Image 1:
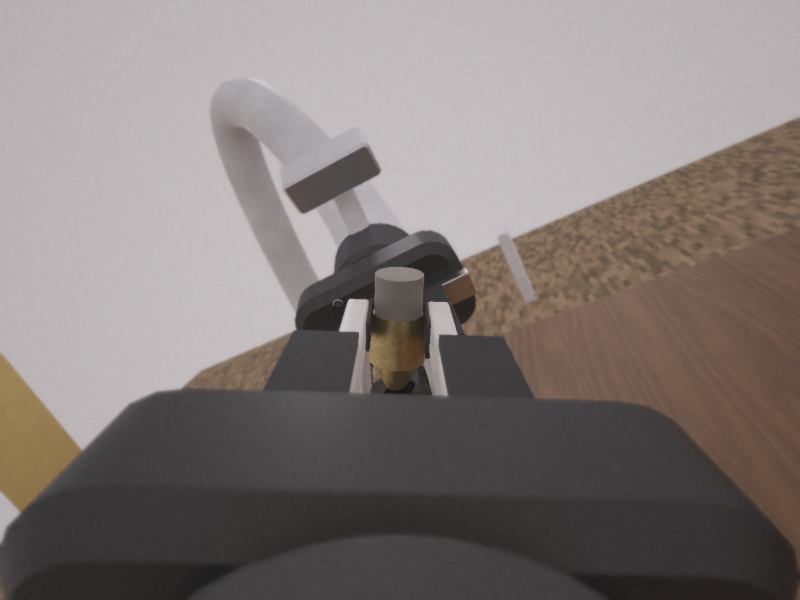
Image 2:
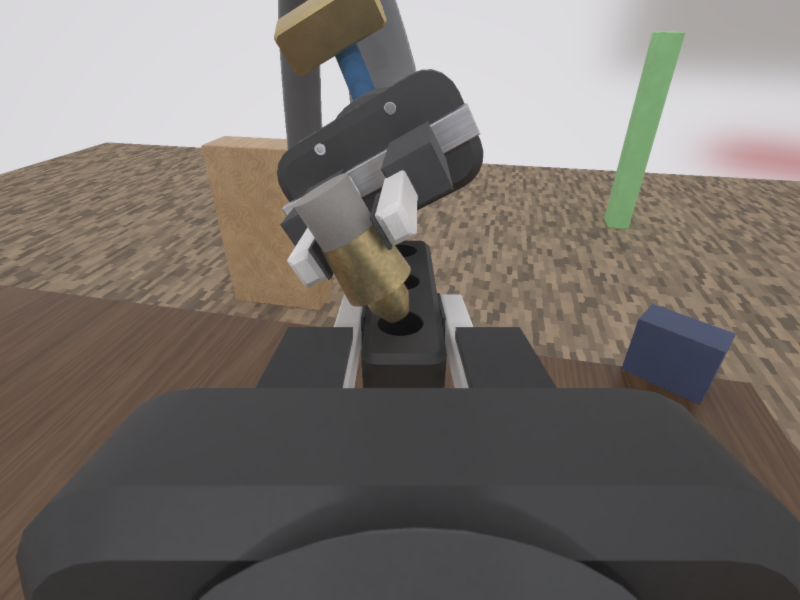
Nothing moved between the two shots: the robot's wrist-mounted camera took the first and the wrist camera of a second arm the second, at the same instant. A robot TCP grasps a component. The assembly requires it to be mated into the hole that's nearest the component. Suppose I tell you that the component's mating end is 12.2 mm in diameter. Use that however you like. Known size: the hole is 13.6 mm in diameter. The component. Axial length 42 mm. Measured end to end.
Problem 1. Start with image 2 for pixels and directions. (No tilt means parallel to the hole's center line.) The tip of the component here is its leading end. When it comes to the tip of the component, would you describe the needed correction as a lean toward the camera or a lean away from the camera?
Away
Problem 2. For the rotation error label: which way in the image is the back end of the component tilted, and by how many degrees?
Left, 29°
